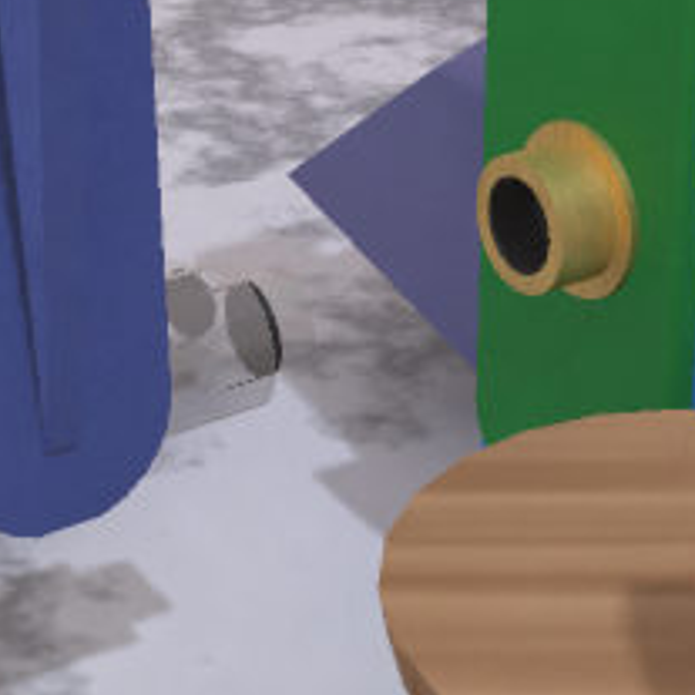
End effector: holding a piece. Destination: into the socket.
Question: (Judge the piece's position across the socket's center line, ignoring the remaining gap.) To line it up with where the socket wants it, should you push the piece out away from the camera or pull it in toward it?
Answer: Pull in
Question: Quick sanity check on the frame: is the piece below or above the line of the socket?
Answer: Below
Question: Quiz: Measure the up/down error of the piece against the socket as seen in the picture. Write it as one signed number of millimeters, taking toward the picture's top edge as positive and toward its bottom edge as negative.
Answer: -2.6 mm
